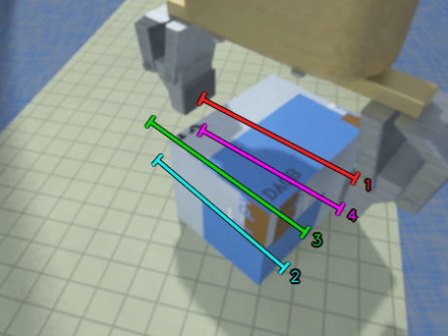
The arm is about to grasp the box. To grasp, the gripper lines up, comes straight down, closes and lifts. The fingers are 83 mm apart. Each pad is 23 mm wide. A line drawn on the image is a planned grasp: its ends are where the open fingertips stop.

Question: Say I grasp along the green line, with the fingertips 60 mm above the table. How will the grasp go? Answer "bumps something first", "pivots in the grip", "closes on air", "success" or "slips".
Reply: closes on air
